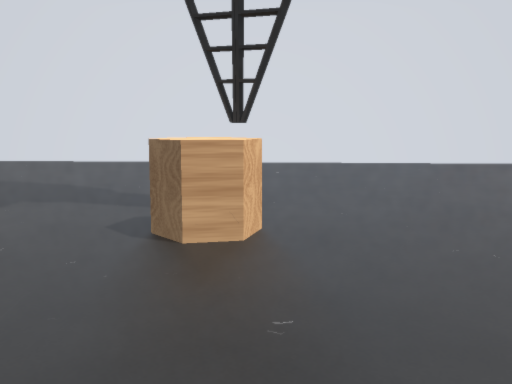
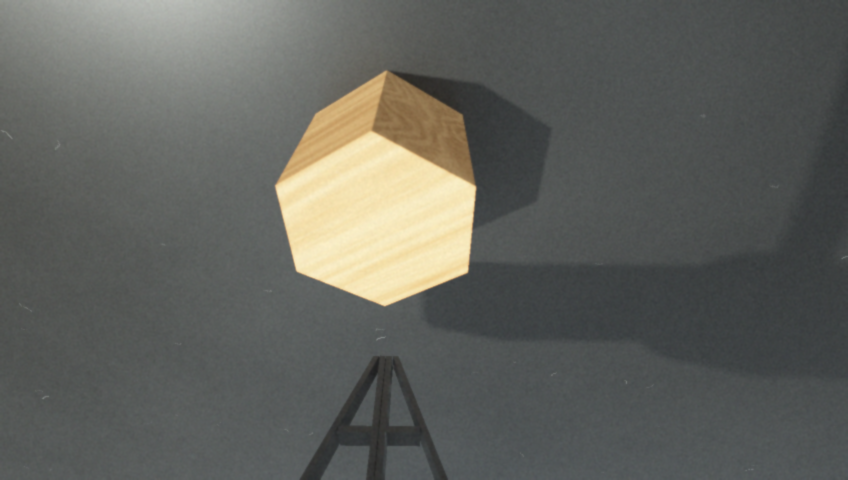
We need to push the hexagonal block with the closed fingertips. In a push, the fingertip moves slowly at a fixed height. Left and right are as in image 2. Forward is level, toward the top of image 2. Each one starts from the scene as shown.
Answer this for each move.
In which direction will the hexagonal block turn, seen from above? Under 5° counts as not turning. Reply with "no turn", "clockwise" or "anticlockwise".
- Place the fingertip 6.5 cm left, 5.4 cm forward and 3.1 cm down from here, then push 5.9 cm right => clockwise
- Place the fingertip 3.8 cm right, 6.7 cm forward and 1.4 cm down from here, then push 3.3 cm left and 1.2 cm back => anticlockwise
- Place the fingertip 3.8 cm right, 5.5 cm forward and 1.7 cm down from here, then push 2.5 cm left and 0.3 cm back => anticlockwise
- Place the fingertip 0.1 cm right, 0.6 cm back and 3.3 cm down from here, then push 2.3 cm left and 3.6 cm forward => clockwise
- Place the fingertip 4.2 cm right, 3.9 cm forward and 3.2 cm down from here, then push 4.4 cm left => no turn
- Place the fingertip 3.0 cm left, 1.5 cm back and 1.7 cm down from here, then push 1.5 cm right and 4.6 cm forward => clockwise
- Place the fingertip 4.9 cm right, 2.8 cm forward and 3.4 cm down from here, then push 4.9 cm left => clockwise
